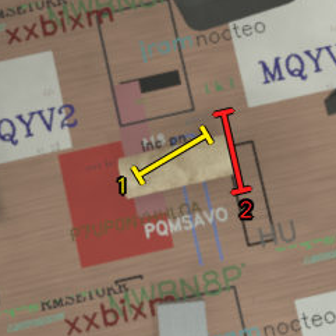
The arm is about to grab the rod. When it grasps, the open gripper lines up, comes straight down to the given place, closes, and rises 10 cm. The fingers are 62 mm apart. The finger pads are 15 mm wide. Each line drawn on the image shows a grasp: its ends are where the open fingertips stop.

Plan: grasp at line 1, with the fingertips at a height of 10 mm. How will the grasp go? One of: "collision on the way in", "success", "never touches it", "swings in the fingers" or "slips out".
collision on the way in
